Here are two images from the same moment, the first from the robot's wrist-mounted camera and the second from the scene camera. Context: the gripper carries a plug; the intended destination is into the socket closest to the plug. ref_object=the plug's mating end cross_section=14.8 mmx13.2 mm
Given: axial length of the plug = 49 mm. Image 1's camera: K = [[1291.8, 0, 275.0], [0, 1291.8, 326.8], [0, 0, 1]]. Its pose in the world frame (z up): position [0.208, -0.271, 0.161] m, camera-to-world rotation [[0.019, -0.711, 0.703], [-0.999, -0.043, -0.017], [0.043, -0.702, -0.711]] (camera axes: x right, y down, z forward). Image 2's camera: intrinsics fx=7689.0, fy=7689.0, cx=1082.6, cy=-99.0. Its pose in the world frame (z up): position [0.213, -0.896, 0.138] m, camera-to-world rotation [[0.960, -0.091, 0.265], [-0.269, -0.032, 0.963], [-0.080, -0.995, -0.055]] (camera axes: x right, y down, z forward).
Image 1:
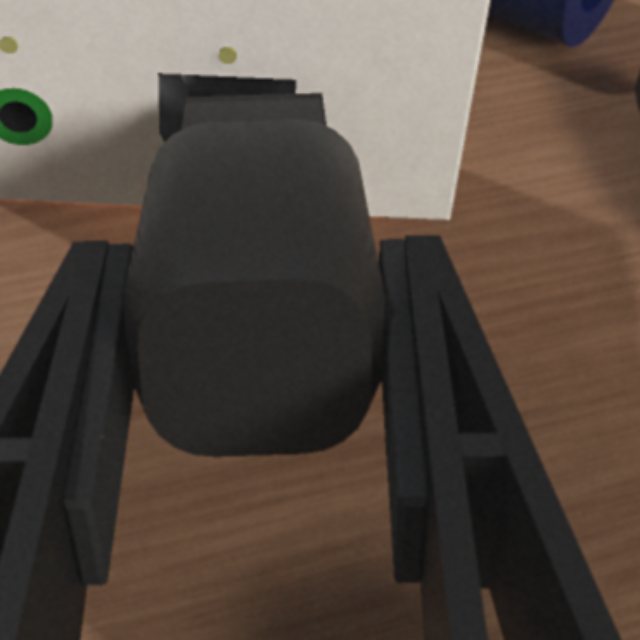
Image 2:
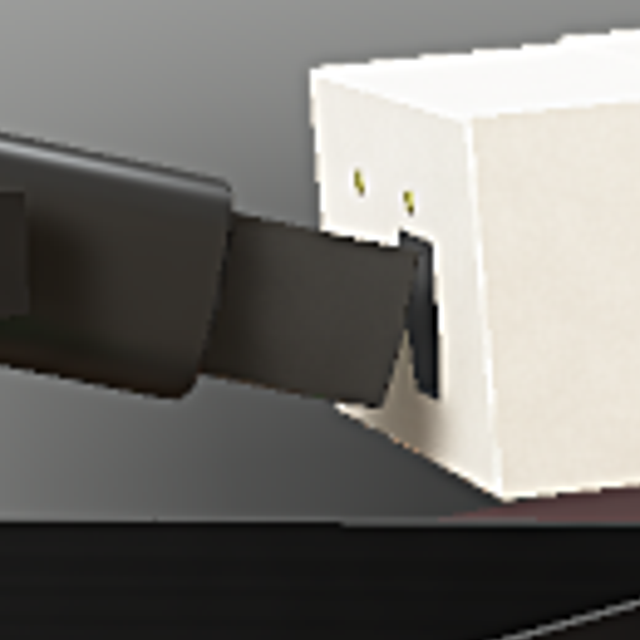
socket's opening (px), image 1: (226, 126)
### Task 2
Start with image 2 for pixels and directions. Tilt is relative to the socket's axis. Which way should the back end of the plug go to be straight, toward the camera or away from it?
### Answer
Away from the camera, by 3°.
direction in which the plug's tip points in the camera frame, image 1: [-0.01, -0.47, 0.89]
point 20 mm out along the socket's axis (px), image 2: (183, 341)
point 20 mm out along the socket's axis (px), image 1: (217, 244)
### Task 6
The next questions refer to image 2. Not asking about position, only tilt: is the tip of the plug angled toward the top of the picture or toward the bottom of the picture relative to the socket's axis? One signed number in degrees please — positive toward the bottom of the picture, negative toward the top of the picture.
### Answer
17
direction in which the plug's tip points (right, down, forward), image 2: [0.93, 0.21, 0.28]
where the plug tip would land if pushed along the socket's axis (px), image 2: (430, 324)
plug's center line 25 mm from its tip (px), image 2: (92, 268)
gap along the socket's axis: 0.37 cm
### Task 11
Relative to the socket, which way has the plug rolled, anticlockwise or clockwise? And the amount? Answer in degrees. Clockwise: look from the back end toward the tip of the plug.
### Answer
anticlockwise, 4°
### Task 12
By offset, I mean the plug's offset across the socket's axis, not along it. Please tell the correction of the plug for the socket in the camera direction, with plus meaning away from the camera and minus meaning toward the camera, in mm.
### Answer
+3.5 mm
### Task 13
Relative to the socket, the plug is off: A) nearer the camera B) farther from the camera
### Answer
A
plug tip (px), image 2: (385, 329)
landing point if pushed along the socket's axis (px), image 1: (257, 131)
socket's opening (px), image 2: (421, 315)
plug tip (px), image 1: (256, 151)
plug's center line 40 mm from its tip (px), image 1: (255, 316)
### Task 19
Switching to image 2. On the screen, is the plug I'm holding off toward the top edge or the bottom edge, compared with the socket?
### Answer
bottom
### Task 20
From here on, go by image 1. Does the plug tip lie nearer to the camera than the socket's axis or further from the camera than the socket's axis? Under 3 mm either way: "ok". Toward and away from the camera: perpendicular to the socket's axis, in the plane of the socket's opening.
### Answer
ok
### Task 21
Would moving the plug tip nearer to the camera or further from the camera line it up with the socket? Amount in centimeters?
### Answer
nearer, 0.04 cm
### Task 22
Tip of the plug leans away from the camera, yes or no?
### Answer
Yes
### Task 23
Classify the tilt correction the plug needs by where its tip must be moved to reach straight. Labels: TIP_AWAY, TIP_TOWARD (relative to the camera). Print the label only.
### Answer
TIP_TOWARD
